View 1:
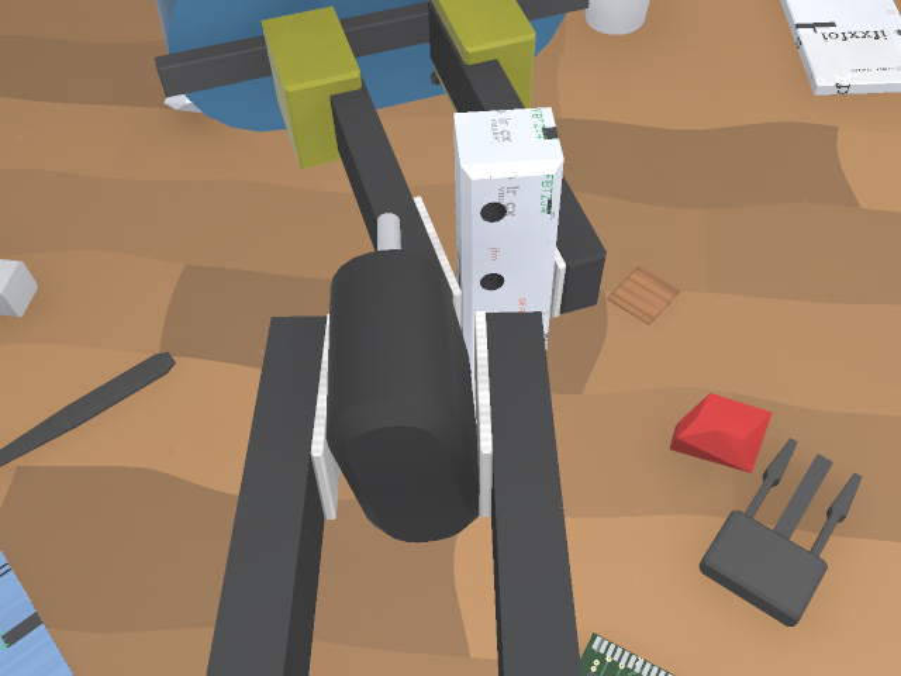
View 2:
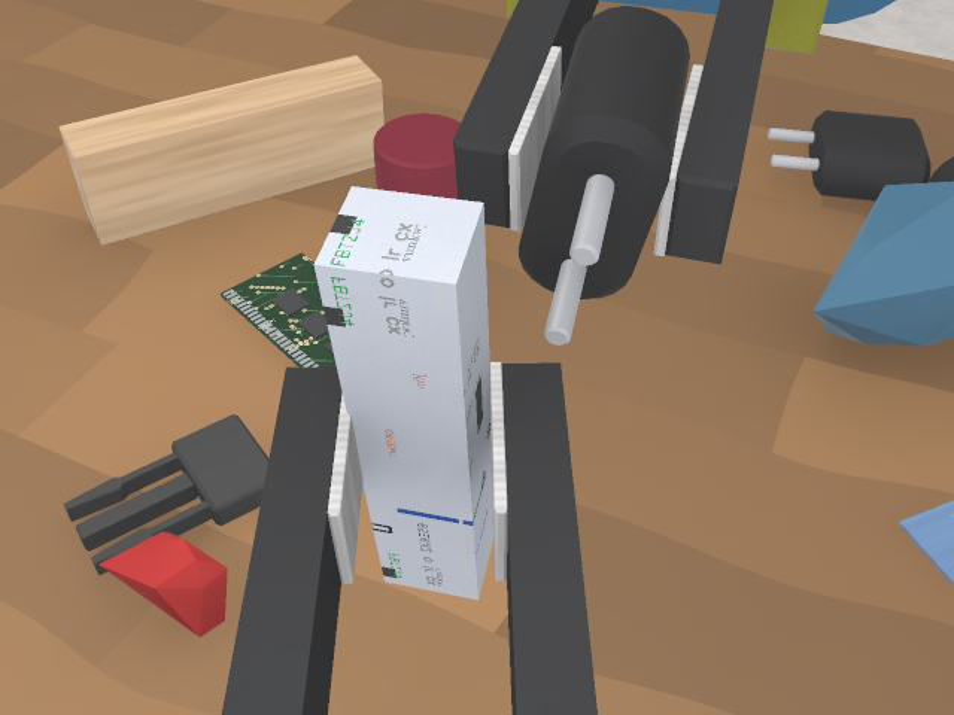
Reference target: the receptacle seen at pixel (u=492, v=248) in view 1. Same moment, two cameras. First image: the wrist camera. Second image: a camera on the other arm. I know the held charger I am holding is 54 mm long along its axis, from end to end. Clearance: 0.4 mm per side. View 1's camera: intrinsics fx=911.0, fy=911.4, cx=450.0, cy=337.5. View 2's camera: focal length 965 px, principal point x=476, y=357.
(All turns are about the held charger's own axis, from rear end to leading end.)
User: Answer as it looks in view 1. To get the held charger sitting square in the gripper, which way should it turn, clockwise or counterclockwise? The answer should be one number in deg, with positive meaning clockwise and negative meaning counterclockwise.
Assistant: 11
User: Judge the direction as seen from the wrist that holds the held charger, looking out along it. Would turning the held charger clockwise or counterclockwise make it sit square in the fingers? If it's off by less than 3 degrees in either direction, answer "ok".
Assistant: Clockwise
